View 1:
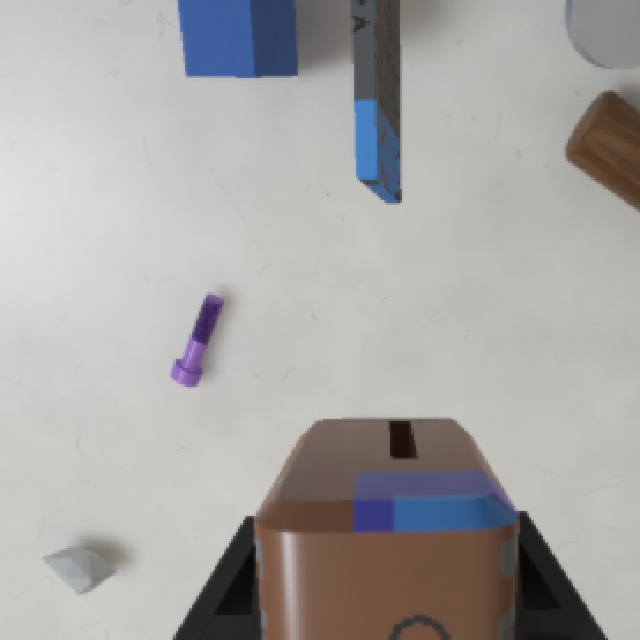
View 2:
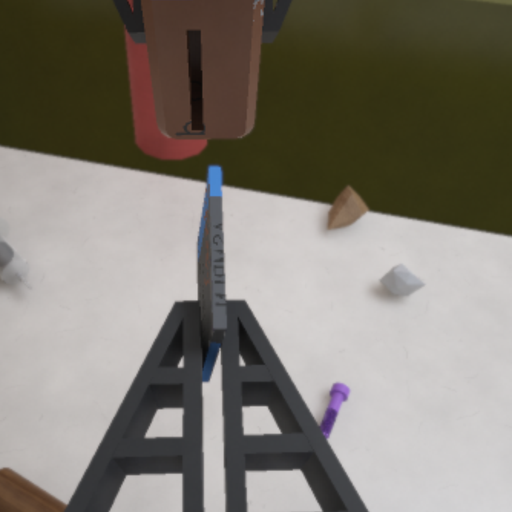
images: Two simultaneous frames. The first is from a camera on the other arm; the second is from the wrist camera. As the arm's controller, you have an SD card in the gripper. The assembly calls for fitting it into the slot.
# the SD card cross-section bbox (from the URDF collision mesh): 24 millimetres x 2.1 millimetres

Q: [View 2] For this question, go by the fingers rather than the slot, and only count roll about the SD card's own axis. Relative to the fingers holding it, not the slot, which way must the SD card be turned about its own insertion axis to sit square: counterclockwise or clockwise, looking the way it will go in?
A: Counterclockwise
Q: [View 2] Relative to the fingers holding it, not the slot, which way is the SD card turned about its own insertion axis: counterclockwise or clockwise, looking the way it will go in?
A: Clockwise
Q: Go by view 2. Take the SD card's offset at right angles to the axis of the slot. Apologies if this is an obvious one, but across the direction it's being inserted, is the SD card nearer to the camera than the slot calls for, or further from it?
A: further
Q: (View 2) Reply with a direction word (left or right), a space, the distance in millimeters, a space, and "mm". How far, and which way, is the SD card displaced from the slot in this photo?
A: right 2.0 mm
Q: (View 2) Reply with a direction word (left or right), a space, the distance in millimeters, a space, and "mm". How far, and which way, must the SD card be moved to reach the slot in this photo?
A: left 2.0 mm
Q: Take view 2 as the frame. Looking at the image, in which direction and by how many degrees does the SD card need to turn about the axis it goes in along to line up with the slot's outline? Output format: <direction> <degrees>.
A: counterclockwise 7
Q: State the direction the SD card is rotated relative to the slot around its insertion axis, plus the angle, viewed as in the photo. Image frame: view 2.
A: clockwise, 7°
